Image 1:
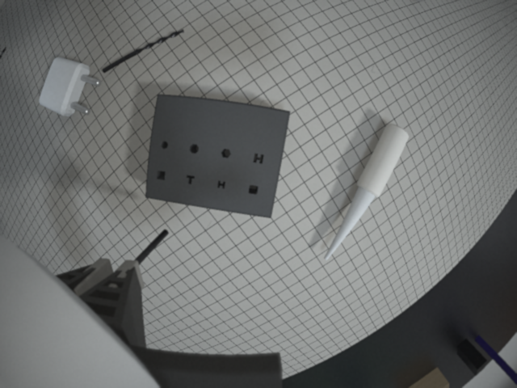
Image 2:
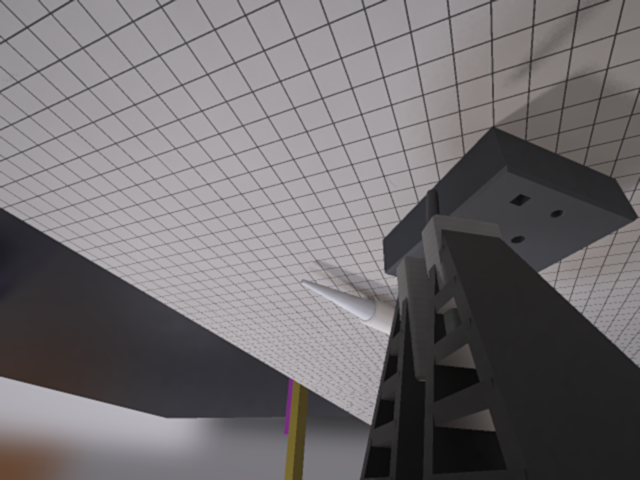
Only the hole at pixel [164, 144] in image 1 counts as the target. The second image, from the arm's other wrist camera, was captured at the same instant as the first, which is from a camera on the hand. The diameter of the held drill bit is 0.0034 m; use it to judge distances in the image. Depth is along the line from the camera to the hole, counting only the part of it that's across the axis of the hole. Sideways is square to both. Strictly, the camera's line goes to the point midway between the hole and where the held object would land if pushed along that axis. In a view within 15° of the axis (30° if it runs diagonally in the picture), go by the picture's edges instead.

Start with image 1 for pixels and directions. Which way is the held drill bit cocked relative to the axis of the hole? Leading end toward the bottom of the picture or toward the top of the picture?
Up

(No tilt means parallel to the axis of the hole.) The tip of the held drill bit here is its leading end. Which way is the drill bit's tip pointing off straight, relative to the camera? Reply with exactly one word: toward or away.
toward

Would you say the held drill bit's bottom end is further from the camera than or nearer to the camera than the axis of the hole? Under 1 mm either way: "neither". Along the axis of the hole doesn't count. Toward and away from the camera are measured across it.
Further

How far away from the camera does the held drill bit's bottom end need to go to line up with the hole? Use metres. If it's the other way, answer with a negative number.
-0.0198

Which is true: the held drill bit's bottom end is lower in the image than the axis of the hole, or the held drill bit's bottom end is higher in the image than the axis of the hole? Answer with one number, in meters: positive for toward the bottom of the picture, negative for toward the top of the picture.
0.0393

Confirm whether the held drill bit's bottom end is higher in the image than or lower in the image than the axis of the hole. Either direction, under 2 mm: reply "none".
Lower
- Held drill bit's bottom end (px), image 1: (166, 231)
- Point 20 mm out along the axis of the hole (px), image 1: (147, 145)
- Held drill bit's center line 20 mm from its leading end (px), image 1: (143, 255)
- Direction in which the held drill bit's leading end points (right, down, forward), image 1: [0.27, -0.45, 0.85]
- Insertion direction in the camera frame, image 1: [-0.04, -0.21, 0.98]
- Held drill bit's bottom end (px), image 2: (432, 193)
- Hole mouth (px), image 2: (557, 213)
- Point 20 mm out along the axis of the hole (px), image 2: (580, 267)
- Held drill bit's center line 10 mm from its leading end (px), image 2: (432, 209)
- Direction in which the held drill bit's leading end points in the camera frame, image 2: [0.24, -0.53, 0.81]
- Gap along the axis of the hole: 0.0031 m
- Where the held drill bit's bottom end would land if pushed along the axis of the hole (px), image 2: (430, 186)
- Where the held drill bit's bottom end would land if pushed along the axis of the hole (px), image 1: (168, 229)

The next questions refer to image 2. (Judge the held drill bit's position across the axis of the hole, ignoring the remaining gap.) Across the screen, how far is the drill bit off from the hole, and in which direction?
31.0 mm to the left
